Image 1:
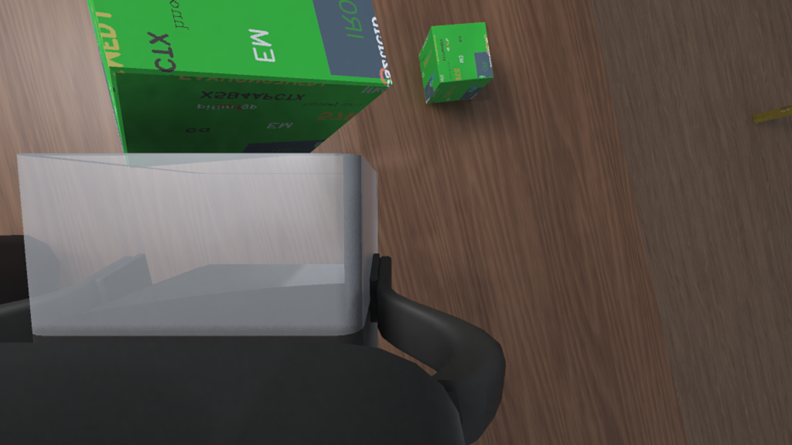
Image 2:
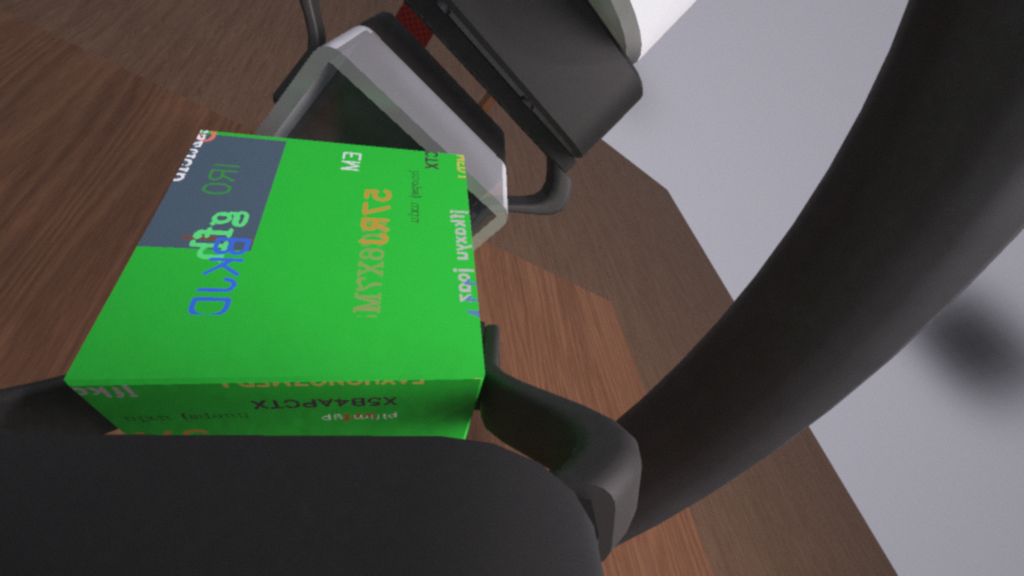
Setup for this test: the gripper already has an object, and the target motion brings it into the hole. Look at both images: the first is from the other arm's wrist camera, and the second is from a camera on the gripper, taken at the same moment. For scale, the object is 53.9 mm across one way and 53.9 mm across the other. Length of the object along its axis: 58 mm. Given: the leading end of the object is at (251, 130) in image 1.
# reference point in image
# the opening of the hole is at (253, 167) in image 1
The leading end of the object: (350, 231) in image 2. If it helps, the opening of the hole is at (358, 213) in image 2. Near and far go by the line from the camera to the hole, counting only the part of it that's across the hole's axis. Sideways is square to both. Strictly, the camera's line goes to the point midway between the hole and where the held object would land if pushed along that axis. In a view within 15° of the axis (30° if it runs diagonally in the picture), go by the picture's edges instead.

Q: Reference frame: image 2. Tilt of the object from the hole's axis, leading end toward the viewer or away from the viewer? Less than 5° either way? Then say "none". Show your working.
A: If it were straight, the object would be seen about 35° from end-on
It's seen about 44° from end-on
Its rear end leans 44 - 35 = 9° away from the viewer, so its leading end points toward the viewer
=> toward
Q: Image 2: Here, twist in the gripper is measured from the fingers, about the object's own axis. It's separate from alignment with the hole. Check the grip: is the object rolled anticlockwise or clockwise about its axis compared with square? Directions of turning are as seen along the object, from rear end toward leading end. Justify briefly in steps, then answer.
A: Across its leading end, its midline runs from (239, 225) to (450, 236)
Square in the fingers, that would run from (246, 240) to (450, 223)
So it's rolled about 11° clockwise
=> clockwise
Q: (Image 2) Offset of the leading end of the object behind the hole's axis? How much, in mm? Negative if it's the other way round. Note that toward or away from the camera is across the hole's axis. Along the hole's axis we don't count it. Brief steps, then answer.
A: Image 2: leading end at (350, 231), hole at (358, 213)
Image 1: leading end at (251, 130), hole at (253, 167)
Let g be the gap along the axis, d the offset away from image 2's camera, and s the offset to the right in image 2
s ≈ 0.1 mm
In image 2 it looks 5.2 mm out along the axis: 0.53 g + 0.85 d = 5.2
In image 1 it looks 9.4 mm out along the axis: 1.0 g - 0.07 d - 0.01 s = 9.4
Solving: g = 9.4 mm, d = 0.2 mm
=> 0.2
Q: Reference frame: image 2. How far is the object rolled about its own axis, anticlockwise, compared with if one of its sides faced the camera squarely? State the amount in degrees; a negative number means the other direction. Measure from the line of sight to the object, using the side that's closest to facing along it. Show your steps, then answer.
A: Across its leading end, its midline runs from (239, 225) to (450, 236)
Square to the camera, that would run from (236, 212) to (447, 248)
So it's rolled about 10° anticlockwise
=> 10
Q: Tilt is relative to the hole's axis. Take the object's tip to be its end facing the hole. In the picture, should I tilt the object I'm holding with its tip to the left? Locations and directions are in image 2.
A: No
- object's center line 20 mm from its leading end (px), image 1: (233, 55)
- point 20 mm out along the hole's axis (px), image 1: (250, 88)
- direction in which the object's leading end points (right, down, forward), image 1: [0.24, 0.97, -0.01]
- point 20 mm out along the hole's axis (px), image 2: (338, 252)
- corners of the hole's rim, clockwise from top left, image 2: (329, 61), (497, 216), (378, 318), (216, 211)
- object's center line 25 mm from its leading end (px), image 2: (339, 307)
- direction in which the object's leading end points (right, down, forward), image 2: [-0.12, -0.77, 0.62]
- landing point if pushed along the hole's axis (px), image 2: (358, 214)
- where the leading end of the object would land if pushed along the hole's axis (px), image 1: (252, 167)
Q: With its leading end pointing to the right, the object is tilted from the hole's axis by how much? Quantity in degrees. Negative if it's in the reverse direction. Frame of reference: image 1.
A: 11
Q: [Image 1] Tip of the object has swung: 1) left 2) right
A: 2
